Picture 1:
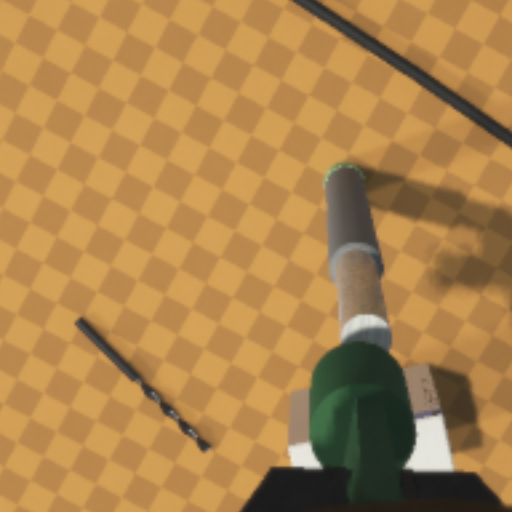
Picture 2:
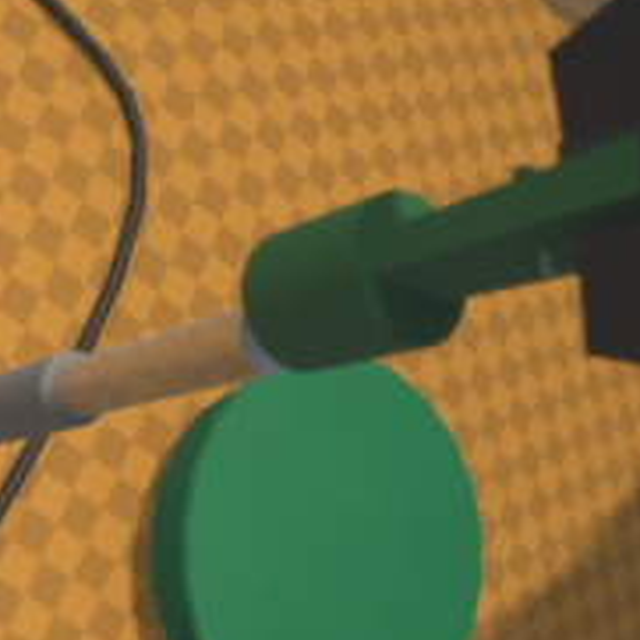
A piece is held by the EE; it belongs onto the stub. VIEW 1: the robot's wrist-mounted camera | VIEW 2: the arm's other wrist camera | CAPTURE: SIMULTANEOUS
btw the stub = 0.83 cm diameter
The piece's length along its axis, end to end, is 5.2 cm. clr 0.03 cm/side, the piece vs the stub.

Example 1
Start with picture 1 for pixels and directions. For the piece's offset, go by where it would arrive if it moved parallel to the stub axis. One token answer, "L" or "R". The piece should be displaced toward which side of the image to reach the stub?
R

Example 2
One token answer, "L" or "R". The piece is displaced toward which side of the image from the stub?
L

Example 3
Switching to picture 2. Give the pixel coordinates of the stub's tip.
(269, 337)

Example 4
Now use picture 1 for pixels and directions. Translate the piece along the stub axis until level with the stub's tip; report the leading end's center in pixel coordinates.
(355, 364)

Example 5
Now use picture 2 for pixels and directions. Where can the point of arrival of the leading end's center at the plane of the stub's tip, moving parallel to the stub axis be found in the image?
(237, 319)

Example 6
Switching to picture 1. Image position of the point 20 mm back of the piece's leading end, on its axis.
(363, 437)

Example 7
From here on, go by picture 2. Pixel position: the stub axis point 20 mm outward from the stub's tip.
(381, 308)

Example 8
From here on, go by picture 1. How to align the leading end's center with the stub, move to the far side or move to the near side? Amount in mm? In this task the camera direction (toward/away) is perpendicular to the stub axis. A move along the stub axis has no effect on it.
4 mm to the near side

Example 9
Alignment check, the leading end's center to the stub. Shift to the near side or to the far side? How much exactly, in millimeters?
4 mm to the near side

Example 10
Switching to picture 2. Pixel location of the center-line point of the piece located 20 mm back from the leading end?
(418, 266)

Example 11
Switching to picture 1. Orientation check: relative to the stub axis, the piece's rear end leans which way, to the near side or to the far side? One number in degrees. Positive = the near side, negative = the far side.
0

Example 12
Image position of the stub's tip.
(366, 339)

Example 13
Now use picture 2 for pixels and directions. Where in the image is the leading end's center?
(295, 302)

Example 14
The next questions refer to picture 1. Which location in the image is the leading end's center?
(358, 387)

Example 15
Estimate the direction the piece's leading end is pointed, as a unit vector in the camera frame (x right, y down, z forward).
[0.05, -0.18, 0.98]
